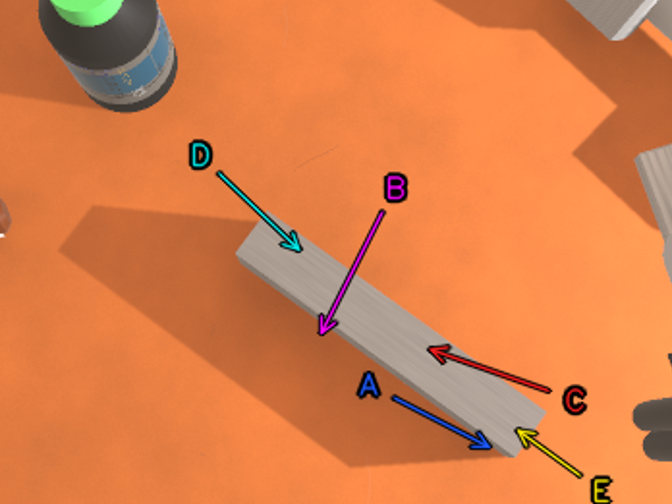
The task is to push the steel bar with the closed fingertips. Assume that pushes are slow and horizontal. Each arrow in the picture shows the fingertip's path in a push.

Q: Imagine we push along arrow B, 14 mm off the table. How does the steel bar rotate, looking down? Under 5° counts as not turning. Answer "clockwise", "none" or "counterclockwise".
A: counterclockwise
